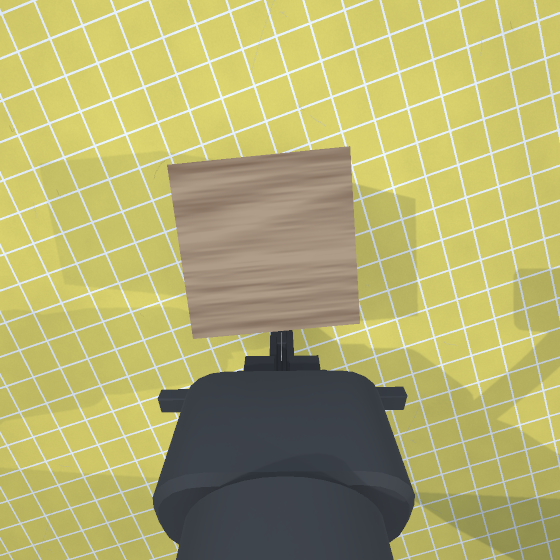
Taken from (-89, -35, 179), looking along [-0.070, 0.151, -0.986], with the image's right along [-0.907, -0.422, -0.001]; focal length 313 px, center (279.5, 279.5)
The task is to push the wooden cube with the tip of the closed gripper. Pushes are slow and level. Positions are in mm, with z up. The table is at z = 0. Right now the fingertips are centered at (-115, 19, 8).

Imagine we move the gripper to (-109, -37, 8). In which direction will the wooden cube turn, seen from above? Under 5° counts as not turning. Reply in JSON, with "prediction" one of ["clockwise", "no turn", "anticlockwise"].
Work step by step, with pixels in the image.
The push goes from (281, 334) to (316, 239).
In the image, it goes mostly up.
The center of mass is at (270, 243).
The push's line passes right of the center of mass.
Pushing up, right of the center of mass, turns it counterclockwise.
Answer: {"prediction": "anticlockwise"}

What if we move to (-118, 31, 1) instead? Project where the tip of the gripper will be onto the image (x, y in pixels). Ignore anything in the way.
(278, 349)

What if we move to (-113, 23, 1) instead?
(277, 334)
